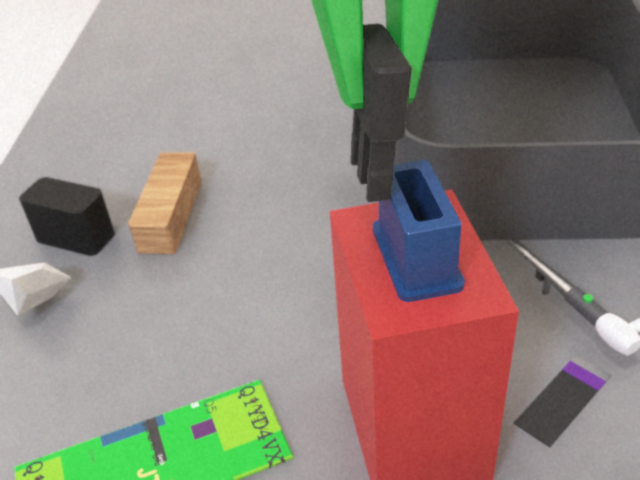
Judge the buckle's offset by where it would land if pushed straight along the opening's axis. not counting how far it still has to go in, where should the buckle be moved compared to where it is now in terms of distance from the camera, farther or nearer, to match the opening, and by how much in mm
nearer, 5.4 mm
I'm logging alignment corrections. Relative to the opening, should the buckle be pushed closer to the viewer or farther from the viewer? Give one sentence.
It should be pushed closer to the viewer.
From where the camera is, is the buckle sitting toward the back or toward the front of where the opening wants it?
back
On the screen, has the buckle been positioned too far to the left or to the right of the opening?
It has been positioned too far to the left.
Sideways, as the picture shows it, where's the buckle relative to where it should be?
Too far left
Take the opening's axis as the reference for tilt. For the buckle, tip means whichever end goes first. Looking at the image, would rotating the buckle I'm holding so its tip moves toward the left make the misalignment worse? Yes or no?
Yes
